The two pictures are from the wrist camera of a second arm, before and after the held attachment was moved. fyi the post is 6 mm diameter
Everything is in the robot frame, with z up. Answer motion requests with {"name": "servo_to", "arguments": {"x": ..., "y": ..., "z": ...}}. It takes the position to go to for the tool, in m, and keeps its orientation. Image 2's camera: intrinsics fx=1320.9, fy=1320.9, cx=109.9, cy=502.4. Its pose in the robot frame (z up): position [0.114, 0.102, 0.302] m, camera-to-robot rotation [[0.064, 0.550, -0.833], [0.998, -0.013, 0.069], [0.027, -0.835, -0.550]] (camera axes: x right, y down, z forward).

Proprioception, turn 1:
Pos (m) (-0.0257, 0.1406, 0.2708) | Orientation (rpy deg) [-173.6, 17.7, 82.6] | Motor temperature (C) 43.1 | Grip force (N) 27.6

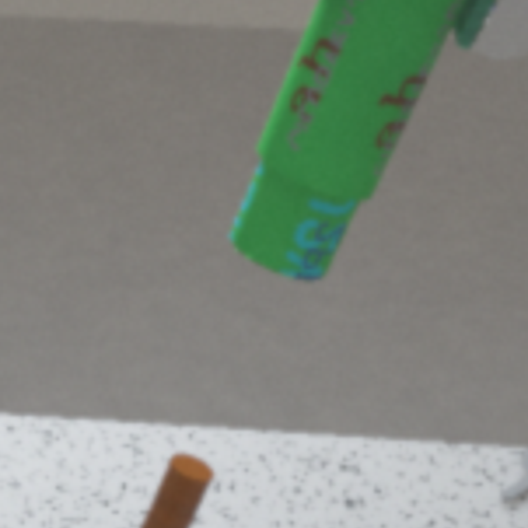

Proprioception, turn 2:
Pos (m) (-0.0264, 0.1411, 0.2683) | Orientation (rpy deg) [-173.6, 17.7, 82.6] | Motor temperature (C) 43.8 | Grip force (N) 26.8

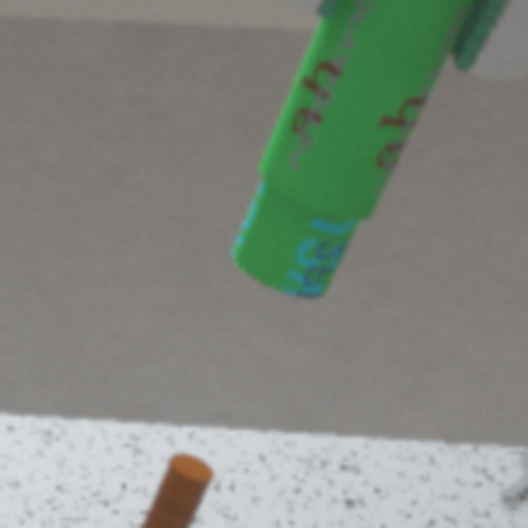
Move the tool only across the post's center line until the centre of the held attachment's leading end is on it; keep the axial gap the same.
{"name": "servo_to", "arguments": {"x": -0.0265, "y": 0.1411, "z": 0.2683}}

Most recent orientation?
[-173.6, 17.7, 82.6]
